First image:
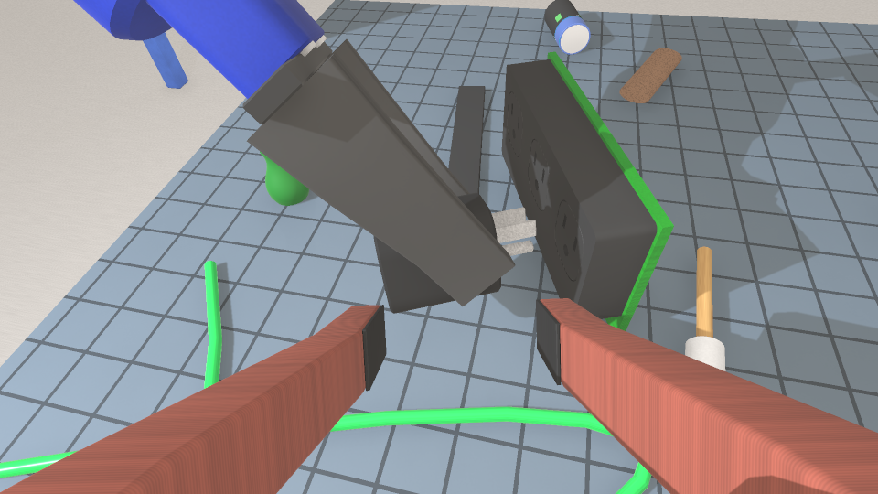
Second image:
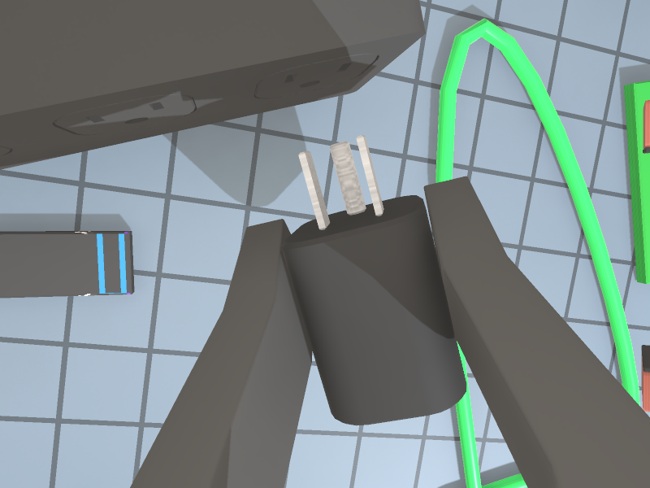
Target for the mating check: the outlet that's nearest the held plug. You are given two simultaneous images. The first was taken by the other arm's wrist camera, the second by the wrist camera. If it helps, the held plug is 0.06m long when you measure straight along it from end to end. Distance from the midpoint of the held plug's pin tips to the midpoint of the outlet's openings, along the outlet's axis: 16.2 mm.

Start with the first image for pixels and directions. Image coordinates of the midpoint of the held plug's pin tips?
[531, 232]
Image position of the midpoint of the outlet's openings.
[567, 241]
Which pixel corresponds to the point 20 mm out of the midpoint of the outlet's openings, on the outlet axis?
[520, 248]
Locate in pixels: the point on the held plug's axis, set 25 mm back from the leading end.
[469, 245]
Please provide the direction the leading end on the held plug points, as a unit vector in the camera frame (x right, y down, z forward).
[0.98, -0.20, 0.07]
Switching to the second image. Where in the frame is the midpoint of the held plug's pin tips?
[335, 143]
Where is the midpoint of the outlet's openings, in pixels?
[313, 78]
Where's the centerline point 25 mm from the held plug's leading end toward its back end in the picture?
[363, 248]
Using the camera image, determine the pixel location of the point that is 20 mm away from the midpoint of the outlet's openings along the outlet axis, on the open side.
[333, 162]
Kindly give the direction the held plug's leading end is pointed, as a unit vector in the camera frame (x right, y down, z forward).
[-0.27, -0.94, -0.20]
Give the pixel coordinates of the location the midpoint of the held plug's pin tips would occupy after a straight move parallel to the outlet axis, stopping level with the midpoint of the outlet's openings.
[318, 69]
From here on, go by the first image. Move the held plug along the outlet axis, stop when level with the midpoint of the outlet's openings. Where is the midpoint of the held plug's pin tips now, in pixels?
[570, 226]
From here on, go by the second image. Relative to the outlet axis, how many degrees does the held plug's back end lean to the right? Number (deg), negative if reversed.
1.8
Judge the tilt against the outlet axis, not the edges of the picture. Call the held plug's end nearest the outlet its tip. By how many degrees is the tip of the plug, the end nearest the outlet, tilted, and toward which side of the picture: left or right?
1.8° to the left
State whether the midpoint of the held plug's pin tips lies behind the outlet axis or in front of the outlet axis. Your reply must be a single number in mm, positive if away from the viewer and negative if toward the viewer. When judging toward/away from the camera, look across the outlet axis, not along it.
-8
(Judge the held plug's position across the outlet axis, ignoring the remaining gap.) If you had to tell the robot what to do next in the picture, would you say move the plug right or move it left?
I'd say move it left.
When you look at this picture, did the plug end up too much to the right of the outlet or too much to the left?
right
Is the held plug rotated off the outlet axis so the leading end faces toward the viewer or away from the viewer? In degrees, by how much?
2.0° toward
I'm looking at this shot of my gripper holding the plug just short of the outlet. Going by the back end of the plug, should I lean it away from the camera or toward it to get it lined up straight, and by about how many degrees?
Toward the camera, 2.0°
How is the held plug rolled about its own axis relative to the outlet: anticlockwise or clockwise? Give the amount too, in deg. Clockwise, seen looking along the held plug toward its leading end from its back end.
21.4° anticlockwise
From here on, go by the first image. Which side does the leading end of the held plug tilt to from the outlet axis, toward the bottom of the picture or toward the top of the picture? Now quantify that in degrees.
2.7° up
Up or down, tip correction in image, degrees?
Down 2.7°
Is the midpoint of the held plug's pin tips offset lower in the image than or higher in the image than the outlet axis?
higher
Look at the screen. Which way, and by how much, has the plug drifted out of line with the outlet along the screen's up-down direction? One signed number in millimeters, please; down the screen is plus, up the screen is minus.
-6 mm
